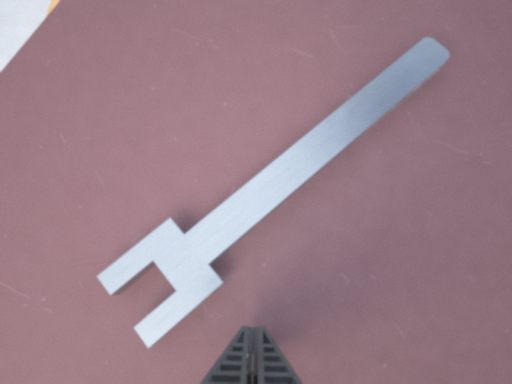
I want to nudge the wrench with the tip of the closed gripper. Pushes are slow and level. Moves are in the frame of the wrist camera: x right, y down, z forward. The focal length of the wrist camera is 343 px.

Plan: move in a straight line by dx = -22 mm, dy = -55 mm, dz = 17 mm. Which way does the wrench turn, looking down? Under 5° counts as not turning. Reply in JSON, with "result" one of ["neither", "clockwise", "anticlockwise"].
{"result": "clockwise"}

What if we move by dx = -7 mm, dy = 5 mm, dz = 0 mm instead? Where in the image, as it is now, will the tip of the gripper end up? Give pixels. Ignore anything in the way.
(239, 350)

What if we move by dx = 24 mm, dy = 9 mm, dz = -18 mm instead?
(307, 377)
